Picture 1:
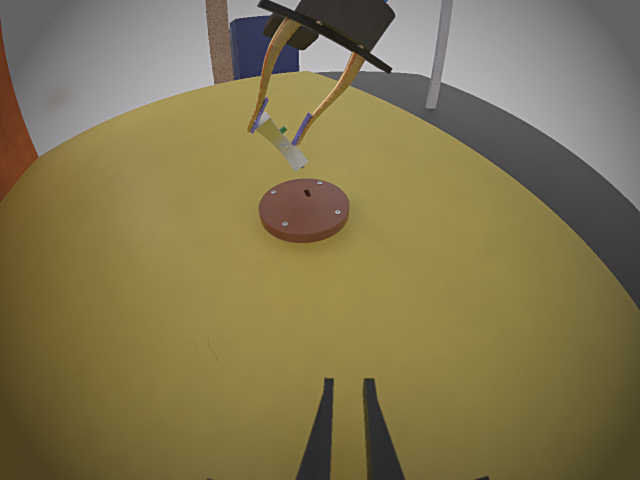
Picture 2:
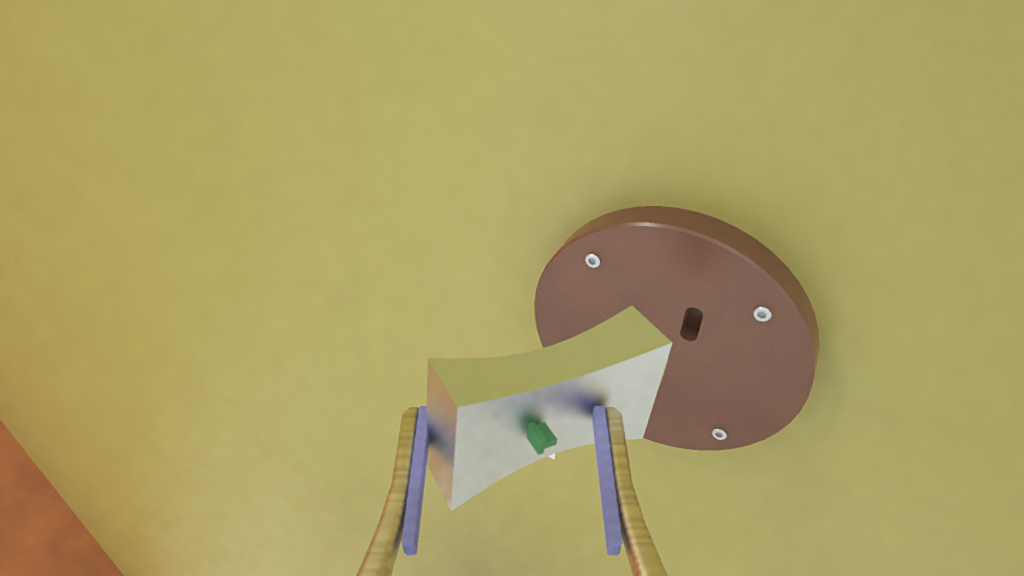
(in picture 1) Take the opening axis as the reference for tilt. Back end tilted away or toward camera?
toward
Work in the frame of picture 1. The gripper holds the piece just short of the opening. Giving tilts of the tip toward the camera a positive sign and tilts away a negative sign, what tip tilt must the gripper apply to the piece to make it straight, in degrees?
+3°
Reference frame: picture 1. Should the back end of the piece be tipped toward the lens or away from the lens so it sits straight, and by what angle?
Away from the lens, 3°
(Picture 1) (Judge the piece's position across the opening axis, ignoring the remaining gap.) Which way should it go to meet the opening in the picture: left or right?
Right
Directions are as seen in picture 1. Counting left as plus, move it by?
-4 mm
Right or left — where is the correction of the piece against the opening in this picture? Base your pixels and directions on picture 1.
Right
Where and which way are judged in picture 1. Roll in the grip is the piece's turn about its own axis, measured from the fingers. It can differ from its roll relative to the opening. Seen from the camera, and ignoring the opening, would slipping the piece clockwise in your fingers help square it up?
No
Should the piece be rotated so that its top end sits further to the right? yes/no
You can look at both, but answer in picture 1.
yes
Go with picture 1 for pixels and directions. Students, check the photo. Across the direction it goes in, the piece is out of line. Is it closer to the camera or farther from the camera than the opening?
Farther
